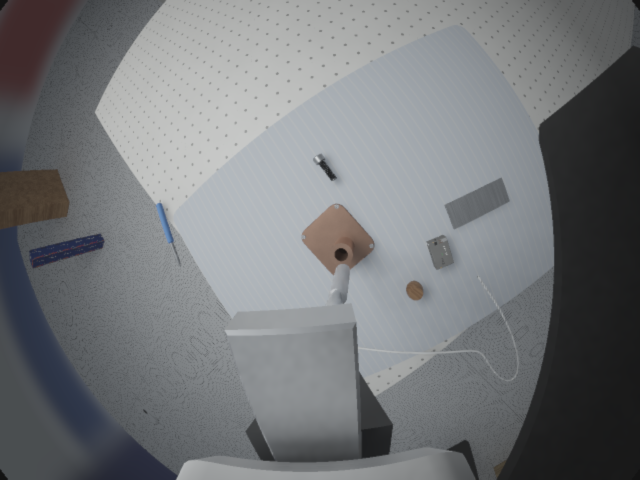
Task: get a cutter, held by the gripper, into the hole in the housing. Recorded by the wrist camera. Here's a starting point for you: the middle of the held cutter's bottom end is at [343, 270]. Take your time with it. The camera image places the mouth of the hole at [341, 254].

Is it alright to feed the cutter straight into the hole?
Not yet. Swing the cutter's back end 2° to the left, pivoting on its leading end. Move the cutter 6.7 mm to the left and 7.1 mm toward the viewer. Then guide it straight in.
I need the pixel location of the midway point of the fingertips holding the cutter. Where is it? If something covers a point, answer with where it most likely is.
[327, 347]
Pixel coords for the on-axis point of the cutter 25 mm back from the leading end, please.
[341, 280]
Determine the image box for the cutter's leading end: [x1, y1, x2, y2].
[337, 264, 348, 275]
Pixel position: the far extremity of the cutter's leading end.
[341, 275]
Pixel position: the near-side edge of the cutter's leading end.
[345, 265]
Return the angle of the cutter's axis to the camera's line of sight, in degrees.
19
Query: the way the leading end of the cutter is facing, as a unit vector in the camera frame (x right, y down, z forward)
[0.15, -0.21, 0.97]
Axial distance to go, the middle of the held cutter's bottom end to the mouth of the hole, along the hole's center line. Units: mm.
Can't tell exactly from this far: about 11 to 35 mm. A closer look would settle it.
